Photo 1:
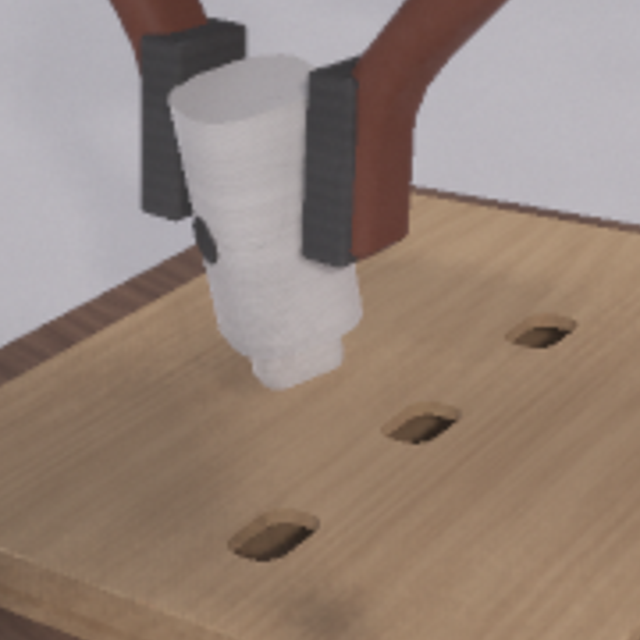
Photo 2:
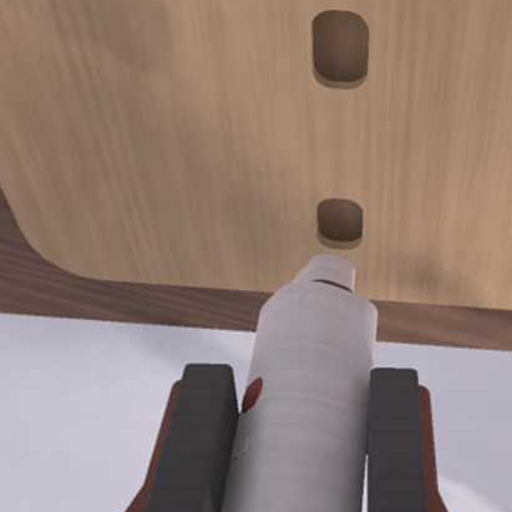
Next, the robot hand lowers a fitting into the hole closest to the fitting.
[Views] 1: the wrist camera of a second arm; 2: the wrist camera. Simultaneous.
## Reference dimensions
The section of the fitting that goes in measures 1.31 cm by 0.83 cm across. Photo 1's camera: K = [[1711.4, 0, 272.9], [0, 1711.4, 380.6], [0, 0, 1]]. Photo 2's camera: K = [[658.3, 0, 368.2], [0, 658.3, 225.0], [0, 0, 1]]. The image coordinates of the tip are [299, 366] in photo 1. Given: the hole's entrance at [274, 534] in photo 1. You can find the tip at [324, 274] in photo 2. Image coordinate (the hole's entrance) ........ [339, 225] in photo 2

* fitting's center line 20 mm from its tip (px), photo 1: [276, 248]
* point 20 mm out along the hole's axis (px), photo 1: [264, 414]
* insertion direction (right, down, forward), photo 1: [0.07, 0.90, 0.44]
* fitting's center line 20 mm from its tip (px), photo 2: [309, 377]
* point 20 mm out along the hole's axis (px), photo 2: [329, 294]
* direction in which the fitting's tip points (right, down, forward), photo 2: [0.08, -0.79, 0.61]
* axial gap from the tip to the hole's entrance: 23.4 mm
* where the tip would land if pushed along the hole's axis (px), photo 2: [337, 191]
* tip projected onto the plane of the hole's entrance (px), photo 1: [308, 505]
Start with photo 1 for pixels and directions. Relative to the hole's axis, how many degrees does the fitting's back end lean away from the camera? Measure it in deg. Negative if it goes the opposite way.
-8
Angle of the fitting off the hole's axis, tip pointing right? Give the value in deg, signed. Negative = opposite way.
6
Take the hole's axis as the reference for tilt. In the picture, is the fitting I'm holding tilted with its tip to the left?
No
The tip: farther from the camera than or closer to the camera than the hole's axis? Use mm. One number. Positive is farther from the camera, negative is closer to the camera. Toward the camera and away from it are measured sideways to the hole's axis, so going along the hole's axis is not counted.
7.7
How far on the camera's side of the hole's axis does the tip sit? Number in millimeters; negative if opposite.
-7.7
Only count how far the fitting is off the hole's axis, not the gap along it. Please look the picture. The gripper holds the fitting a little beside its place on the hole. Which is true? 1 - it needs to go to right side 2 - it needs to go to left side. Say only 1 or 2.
2
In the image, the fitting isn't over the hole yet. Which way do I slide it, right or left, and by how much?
Left, 5.5 mm
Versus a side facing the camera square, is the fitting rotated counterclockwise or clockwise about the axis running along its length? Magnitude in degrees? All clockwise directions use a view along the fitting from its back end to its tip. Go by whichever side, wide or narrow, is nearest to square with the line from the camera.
20° counterclockwise
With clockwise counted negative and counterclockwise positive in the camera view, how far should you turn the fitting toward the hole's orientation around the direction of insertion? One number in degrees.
+29°
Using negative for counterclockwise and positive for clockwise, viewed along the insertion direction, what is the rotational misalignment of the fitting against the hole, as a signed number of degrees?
+29°
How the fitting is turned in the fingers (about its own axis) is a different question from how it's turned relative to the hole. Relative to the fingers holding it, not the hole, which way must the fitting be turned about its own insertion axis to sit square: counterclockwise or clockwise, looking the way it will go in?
Counterclockwise
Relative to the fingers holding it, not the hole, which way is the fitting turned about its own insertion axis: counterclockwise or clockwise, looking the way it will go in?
Clockwise
